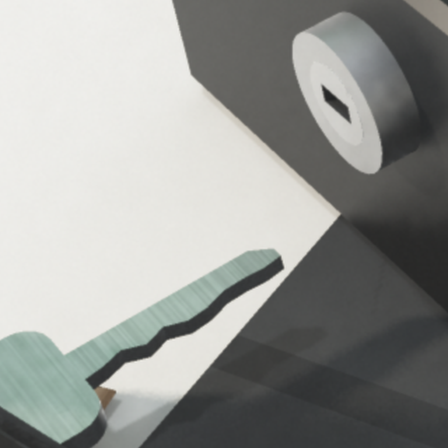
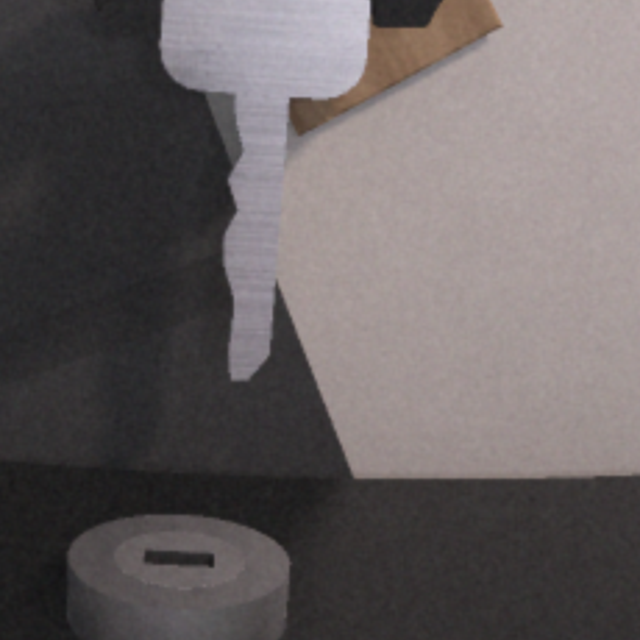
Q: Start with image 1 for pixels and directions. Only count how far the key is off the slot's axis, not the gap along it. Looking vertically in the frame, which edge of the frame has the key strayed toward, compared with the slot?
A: The bottom edge

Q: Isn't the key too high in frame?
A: No

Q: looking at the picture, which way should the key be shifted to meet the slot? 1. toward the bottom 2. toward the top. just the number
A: 2

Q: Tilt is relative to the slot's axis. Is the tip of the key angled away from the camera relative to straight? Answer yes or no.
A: no

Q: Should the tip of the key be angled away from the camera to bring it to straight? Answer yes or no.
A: yes

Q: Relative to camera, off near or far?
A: Far

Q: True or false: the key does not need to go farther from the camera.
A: True

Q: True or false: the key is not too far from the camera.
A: False
